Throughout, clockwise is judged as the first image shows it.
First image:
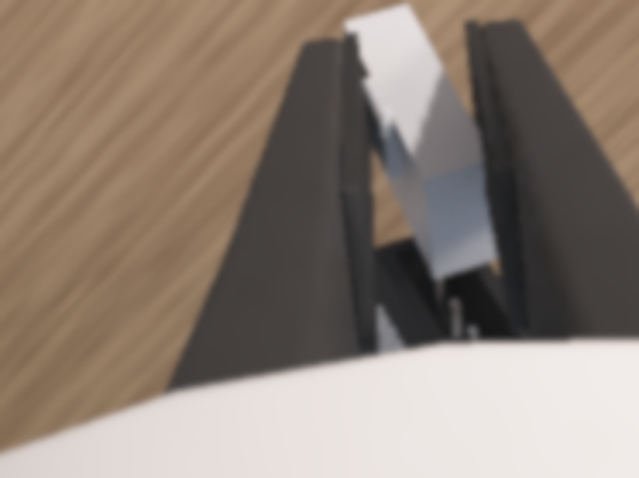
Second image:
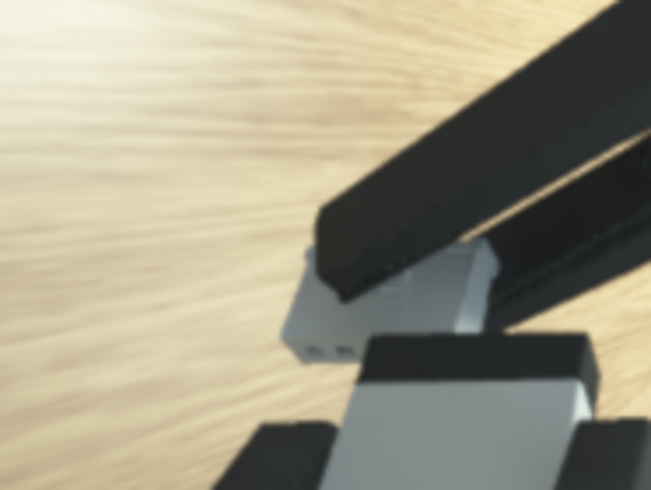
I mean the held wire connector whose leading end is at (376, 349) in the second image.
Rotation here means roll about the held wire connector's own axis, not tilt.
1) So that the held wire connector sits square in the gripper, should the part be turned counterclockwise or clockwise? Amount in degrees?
Clockwise, 15°
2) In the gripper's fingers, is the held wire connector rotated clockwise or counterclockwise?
Counterclockwise
